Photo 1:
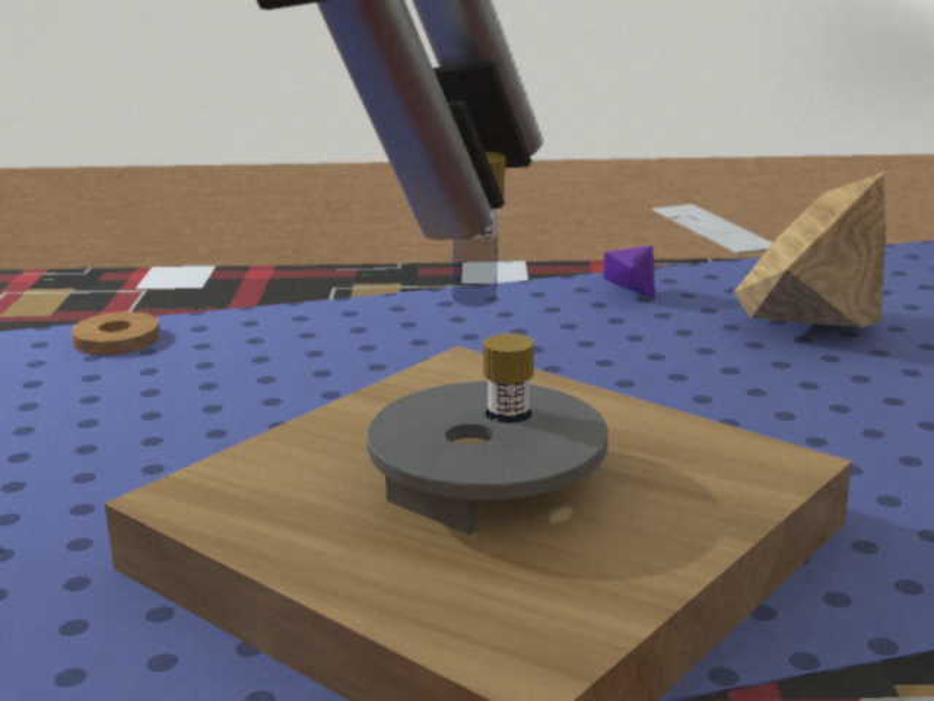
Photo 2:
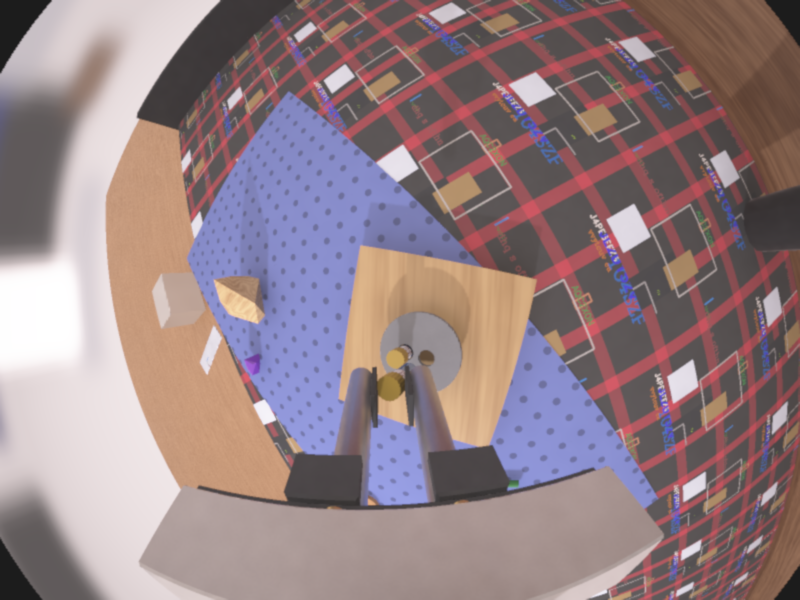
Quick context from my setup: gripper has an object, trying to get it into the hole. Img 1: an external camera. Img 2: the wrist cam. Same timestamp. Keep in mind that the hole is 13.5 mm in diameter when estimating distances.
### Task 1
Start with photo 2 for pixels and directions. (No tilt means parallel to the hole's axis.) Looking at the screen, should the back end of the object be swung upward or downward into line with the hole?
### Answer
downward
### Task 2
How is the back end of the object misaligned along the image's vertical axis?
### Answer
Tilted up
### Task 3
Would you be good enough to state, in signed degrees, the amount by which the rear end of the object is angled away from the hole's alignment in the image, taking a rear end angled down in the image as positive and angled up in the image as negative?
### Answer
-3°
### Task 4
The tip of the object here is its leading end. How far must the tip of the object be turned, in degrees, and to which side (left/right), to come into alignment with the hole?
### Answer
2 degrees, right
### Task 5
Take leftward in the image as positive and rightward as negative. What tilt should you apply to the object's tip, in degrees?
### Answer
-2°
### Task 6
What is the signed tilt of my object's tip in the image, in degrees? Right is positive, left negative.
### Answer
-2°
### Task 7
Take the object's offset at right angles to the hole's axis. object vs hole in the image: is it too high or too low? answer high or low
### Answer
high
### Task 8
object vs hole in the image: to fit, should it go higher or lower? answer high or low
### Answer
low
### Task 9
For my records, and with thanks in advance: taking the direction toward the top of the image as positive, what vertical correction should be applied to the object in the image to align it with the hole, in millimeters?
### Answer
-2.2 mm
